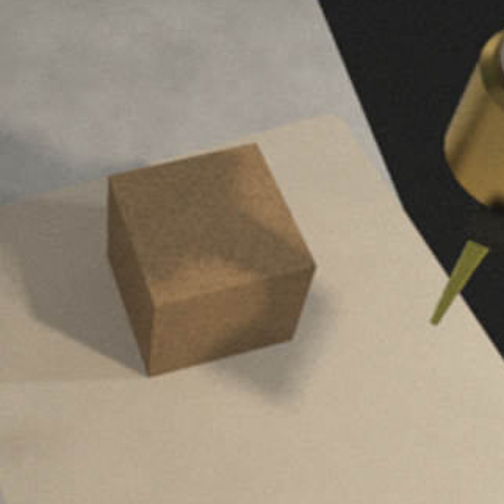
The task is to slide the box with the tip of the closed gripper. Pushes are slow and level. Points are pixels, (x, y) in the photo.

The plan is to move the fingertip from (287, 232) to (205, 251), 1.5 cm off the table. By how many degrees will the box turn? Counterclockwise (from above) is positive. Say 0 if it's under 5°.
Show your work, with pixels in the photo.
In the photo, it goes mostly left.
The center of mass is at (202, 260). Projected to the push's height, it's at (198, 284).
The push's line passes above the center of mass.
Pushing left, above the center of mass, turns it counterclockwise.
Answer: 18
